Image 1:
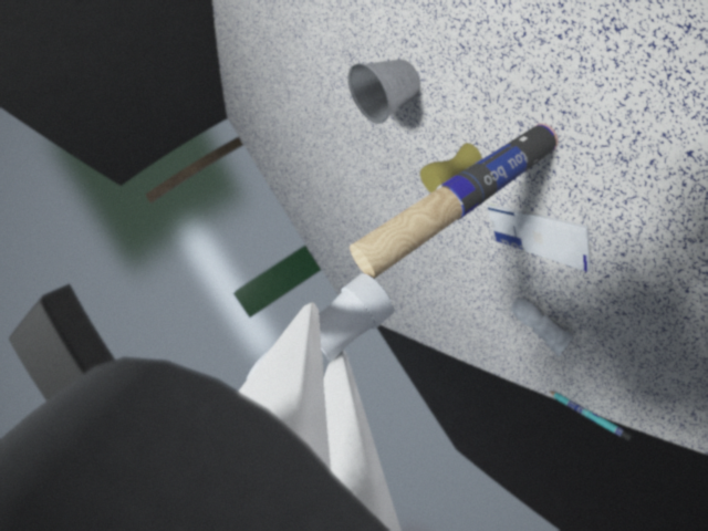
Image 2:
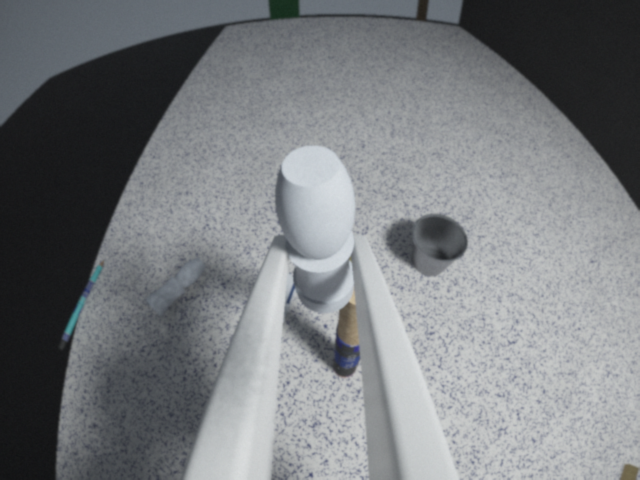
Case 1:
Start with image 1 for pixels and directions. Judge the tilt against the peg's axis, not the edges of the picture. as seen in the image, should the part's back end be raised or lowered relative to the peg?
it should be raised.
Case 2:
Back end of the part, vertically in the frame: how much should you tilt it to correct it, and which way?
3°, up
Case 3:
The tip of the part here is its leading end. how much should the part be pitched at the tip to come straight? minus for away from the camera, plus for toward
+4°
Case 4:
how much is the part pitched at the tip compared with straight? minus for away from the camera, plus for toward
-4°
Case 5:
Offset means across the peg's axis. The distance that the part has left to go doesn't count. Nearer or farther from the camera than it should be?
farther
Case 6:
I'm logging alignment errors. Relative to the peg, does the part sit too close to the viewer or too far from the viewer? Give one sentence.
It sits too far from the viewer.
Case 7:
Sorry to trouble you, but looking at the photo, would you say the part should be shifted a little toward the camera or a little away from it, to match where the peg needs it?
toward
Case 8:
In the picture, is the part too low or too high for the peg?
It's too low in the picture.
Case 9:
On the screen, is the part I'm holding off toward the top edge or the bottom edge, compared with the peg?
bottom
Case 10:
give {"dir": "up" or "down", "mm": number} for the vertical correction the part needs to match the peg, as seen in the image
{"dir": "up", "mm": 15.5}
